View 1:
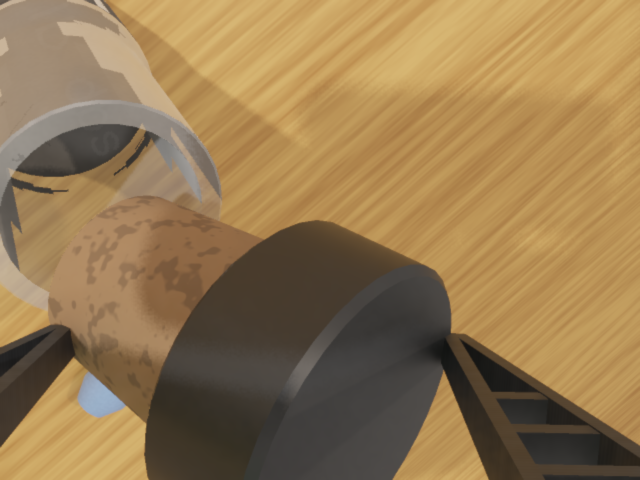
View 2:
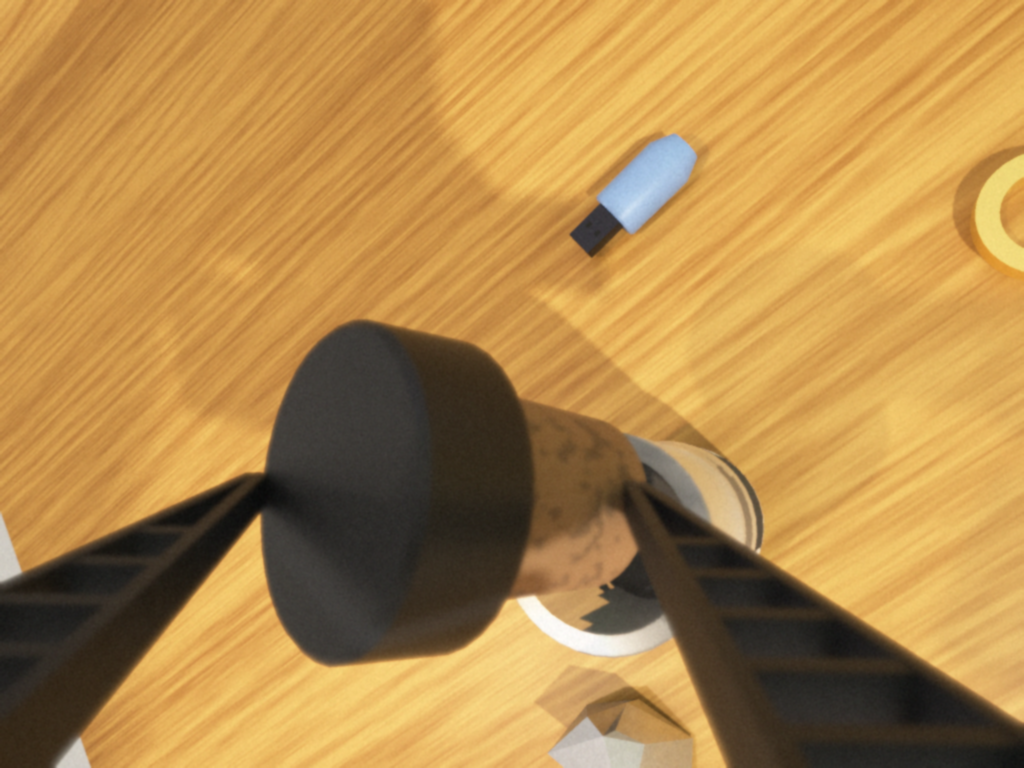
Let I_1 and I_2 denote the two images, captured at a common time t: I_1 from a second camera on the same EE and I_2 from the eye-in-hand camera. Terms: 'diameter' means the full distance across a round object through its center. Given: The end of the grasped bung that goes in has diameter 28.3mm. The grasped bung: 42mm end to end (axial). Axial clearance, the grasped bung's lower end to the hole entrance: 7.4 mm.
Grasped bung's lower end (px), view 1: [126, 278]
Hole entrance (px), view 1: [105, 217]
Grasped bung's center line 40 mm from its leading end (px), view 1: [348, 417]
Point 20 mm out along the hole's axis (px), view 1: [134, 289]
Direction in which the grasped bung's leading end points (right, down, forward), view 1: [-0.77, -0.37, 0.51]
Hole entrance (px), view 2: [600, 541]
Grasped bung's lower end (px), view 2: [582, 501]
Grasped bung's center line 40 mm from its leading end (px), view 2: [343, 486]
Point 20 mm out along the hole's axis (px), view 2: [560, 551]
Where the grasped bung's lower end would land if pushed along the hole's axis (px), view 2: [595, 500]
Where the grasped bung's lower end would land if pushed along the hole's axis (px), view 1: [116, 253]
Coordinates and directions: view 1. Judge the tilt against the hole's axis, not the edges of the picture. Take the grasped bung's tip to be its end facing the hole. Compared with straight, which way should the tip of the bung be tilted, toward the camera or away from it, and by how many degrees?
Away from the camera, 9°
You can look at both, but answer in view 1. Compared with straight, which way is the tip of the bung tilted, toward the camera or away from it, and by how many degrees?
Toward the camera, 9°
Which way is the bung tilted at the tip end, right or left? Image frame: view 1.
Left
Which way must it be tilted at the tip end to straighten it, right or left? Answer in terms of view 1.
right
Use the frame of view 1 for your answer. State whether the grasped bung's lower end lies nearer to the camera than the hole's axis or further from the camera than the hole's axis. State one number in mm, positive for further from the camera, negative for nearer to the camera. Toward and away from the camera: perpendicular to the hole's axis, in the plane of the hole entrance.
6.4
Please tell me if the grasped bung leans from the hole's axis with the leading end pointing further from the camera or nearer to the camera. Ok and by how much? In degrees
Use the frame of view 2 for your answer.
Nearer, 26 deg
